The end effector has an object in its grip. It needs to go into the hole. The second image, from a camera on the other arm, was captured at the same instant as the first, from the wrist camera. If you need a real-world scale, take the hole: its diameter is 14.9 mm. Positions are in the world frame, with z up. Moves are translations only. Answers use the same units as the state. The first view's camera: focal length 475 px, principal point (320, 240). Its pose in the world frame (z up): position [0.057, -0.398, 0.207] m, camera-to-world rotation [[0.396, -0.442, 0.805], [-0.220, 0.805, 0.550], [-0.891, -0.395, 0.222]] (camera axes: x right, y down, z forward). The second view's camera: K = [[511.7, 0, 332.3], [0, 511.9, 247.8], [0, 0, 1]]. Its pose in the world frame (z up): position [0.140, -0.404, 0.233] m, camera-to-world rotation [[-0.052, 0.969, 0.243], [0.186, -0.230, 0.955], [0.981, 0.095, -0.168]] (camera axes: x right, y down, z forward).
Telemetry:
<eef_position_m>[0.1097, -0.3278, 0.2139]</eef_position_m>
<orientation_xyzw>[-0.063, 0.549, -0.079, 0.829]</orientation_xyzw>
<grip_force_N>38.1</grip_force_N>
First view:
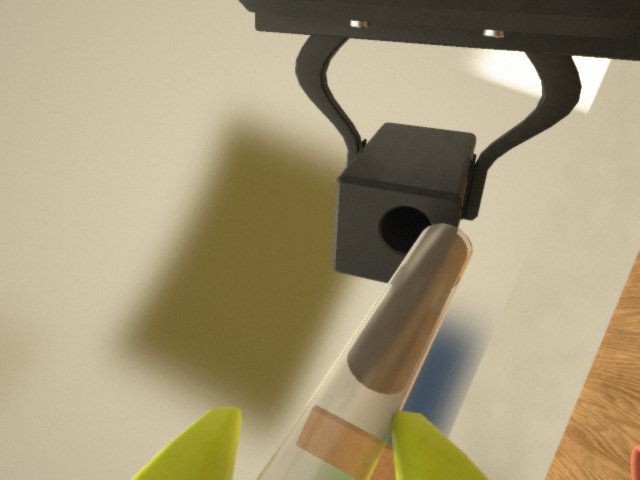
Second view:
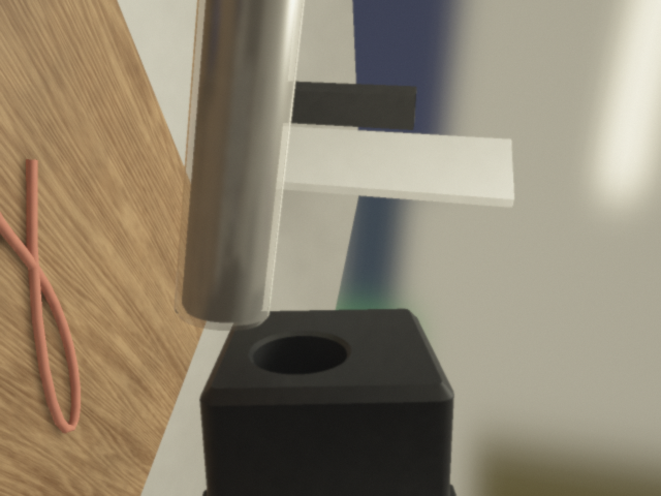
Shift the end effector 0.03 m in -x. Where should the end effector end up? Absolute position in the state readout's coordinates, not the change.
[0.0797, -0.3278, 0.2139]
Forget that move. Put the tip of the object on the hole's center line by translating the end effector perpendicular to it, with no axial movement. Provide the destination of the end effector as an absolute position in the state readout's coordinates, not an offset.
[0.1090, -0.3237, 0.2249]
